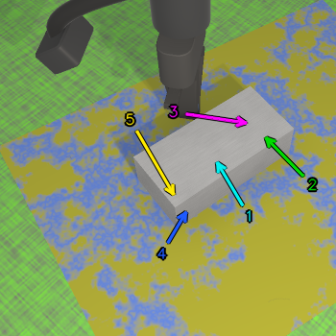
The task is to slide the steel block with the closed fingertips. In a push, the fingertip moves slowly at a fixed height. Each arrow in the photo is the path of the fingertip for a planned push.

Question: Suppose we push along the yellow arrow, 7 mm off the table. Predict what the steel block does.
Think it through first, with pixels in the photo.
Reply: The push goes from (137, 131) to (173, 193).
In the photo, it goes mostly down.
The center of mass is at (215, 154). Projected to the push's height, it's at (215, 161).
The push's line passes left of the center of mass.
Pushing down, left of the center of mass, turns it counterclockwise.
Answer: It slides, and turns counterclockwise by about 35° (seen from above).
